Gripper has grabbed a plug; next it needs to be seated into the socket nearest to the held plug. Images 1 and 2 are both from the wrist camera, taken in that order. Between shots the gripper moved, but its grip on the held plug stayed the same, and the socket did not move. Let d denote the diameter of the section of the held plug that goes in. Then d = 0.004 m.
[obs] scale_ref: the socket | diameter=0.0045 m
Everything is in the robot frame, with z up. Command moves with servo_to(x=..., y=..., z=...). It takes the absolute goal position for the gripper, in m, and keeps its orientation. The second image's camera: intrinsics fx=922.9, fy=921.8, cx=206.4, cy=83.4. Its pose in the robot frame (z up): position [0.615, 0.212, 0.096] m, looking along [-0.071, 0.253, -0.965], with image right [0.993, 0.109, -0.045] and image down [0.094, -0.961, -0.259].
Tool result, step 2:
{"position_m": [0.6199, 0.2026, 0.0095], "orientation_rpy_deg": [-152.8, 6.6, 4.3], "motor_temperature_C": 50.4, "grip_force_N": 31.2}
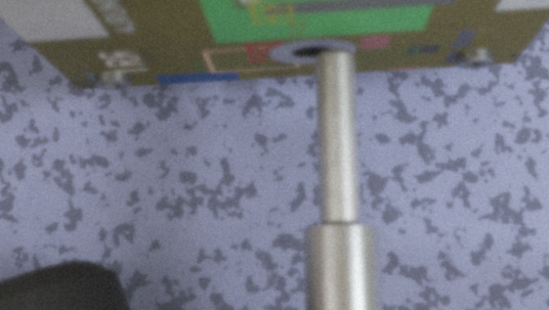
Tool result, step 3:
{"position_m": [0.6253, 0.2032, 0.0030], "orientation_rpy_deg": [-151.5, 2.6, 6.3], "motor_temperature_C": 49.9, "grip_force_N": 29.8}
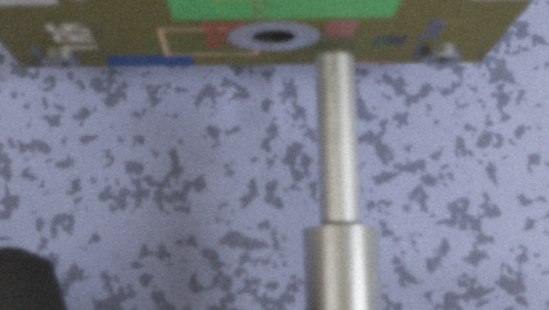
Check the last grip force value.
29.8 N
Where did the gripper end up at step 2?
[0.6199, 0.2026, 0.0095]
